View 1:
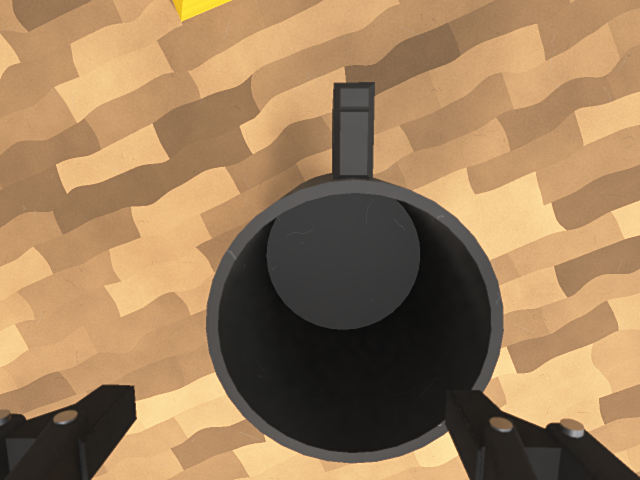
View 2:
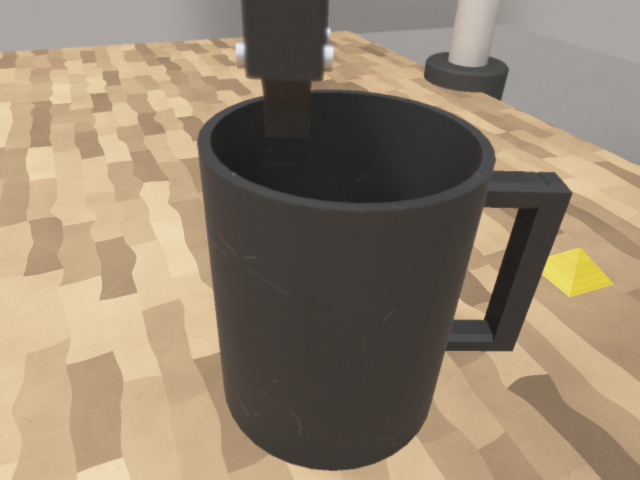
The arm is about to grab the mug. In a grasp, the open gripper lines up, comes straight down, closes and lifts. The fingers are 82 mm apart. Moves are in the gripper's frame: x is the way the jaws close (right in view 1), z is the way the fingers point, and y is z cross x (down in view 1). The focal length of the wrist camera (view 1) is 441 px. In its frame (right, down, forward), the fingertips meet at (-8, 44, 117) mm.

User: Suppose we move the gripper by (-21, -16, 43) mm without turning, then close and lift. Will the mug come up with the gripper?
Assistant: Yes
